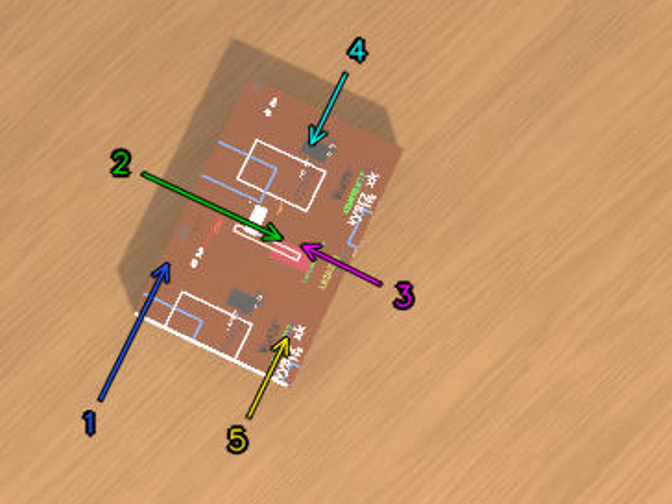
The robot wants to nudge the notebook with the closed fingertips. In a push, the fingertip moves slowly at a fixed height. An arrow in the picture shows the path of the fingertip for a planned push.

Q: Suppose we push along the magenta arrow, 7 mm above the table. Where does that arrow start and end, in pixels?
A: From (379, 284) to (303, 246)

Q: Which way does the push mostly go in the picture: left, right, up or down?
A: left

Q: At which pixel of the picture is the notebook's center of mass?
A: (269, 232)

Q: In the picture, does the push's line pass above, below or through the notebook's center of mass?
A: Through it

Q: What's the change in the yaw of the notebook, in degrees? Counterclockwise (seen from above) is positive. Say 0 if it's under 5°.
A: 0
